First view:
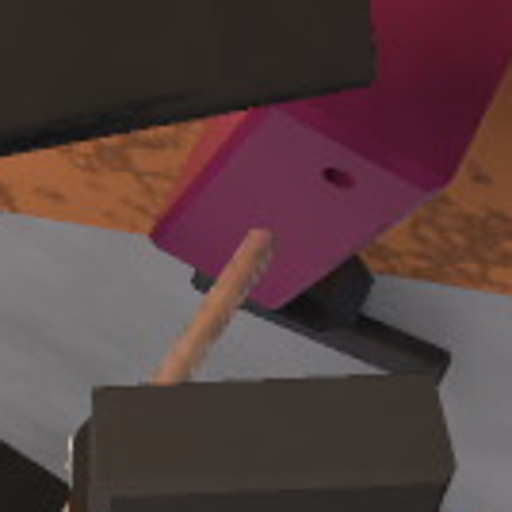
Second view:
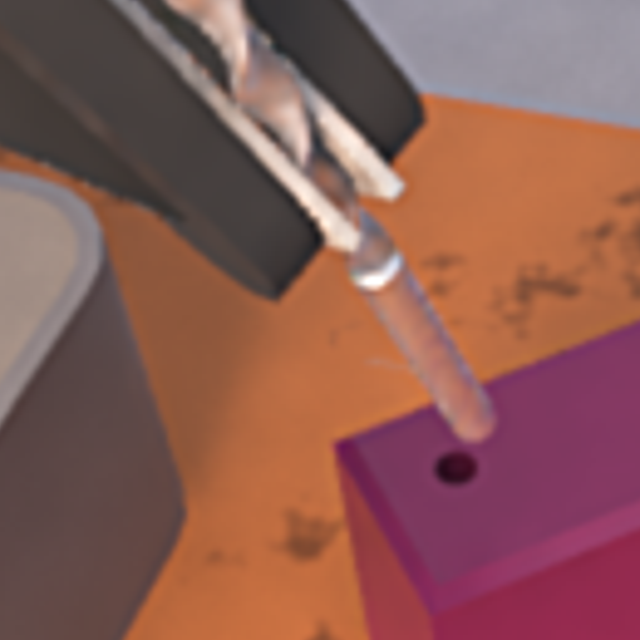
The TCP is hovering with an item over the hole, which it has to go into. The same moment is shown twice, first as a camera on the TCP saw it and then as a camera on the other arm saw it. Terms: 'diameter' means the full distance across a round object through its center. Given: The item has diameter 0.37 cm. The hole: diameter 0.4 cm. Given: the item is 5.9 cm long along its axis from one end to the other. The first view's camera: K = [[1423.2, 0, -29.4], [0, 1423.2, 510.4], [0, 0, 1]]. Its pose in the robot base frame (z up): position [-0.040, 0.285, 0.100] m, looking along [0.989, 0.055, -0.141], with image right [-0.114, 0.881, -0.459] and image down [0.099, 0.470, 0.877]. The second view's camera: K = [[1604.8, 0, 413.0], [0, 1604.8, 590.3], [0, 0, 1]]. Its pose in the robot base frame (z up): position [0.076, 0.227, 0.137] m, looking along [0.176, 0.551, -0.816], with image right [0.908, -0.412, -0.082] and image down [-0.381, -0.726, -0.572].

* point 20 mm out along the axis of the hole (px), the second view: (441, 308)
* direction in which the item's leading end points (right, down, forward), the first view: [0.52, -0.73, 0.44]

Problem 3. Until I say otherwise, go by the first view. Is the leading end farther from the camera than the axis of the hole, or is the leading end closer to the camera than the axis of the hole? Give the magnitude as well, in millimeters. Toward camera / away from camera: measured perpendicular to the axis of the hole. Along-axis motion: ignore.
closer, 0.3 mm
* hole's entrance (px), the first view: (338, 178)
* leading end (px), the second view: (476, 422)
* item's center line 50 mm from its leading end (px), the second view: (235, 44)
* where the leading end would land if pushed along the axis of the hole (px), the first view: (303, 160)

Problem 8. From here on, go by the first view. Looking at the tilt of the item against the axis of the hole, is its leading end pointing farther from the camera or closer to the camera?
farther
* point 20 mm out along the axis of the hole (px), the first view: (262, 331)
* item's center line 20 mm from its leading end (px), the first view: (182, 362)
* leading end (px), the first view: (263, 239)

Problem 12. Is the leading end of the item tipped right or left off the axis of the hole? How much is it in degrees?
right, 5 deg
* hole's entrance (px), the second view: (456, 468)
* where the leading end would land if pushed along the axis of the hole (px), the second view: (481, 500)
